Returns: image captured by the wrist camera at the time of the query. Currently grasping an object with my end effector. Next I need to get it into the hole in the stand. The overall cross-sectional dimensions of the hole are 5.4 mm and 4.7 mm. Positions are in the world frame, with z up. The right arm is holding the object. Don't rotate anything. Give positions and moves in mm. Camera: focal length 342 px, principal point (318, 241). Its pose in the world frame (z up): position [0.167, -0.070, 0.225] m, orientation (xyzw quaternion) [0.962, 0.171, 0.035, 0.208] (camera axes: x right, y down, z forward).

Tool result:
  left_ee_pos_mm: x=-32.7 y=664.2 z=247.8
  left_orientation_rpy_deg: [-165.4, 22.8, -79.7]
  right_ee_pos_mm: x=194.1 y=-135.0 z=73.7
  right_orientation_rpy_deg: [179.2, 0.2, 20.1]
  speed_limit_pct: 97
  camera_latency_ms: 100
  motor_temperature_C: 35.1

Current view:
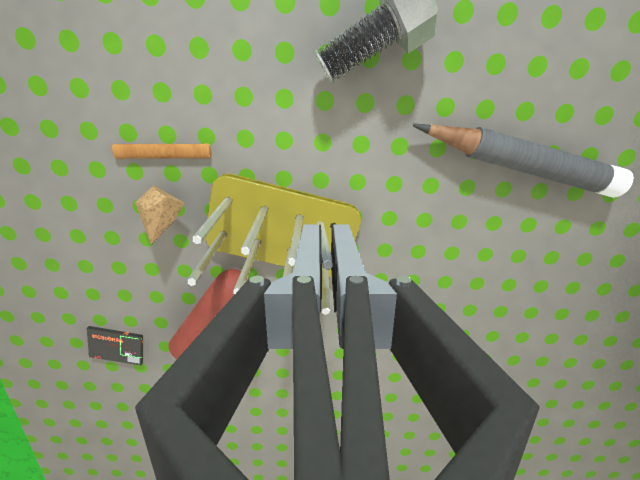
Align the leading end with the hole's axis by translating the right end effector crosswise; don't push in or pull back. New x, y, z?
x=205.3 y=-138.6 z=73.7
